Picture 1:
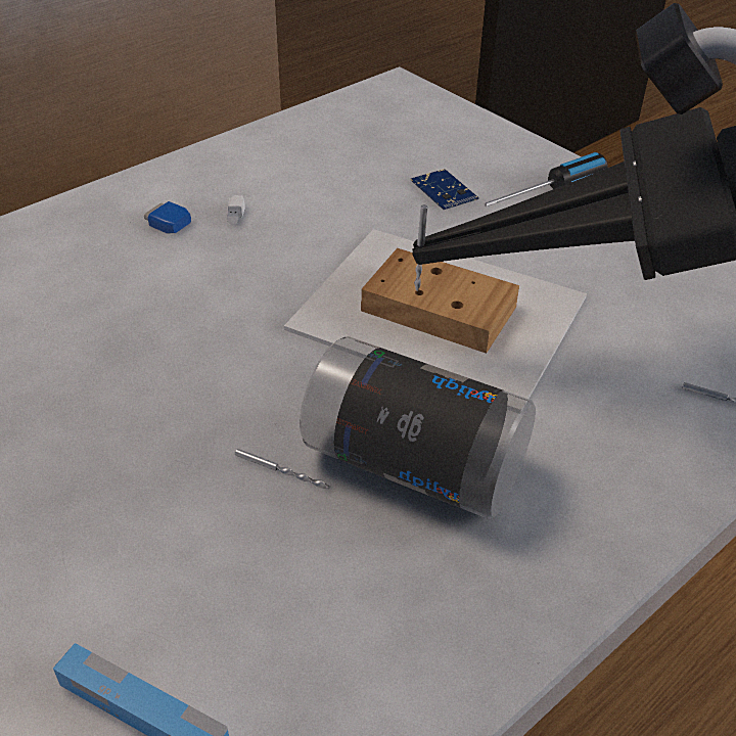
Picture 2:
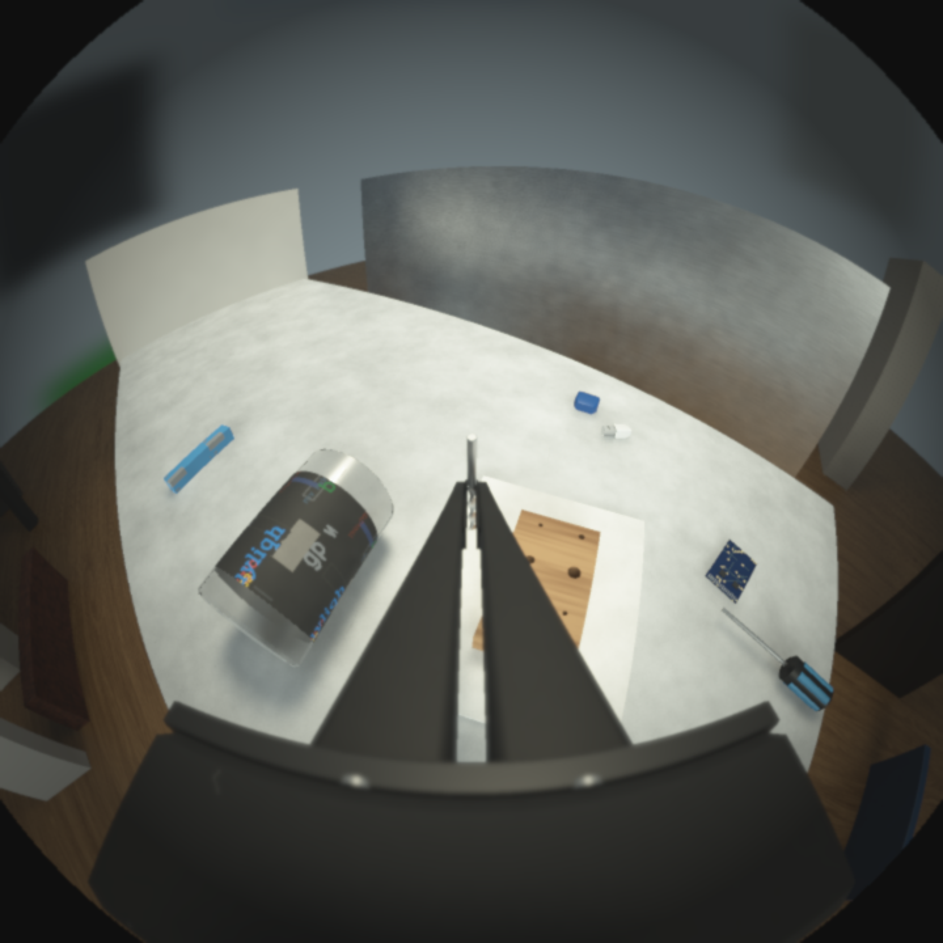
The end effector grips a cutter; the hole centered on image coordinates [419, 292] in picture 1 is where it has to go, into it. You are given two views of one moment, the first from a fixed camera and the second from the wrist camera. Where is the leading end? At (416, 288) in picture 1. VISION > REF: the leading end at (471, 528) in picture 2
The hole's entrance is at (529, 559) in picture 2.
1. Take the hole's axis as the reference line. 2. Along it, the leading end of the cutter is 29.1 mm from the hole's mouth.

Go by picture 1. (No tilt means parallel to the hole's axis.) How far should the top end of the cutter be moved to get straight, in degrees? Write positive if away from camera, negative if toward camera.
+1.9°

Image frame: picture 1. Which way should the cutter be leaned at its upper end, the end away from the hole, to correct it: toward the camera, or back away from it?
Back away from it

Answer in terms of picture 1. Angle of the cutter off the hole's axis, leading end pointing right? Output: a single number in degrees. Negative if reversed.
-1.3

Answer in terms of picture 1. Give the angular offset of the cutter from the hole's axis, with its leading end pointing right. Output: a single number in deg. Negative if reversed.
-1.3

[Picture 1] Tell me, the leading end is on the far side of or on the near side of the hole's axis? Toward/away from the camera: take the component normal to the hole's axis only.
Near side

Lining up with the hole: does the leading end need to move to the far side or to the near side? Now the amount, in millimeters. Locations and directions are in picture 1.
34.0 mm to the far side
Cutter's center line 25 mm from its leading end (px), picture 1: (419, 255)
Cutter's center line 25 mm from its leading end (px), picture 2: (471, 496)
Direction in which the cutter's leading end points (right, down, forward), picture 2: [0.00, 0.70, 0.71]
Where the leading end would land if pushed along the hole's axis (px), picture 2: (470, 559)
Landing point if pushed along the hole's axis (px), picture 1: (414, 326)

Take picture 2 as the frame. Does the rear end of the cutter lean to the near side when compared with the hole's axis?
Yes

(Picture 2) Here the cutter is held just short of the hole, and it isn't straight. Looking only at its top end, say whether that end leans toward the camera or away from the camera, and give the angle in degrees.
Toward the camera, 1.7°

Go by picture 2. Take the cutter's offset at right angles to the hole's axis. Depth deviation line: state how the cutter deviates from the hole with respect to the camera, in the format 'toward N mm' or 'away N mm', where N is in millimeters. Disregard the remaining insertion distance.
toward 6.9 mm
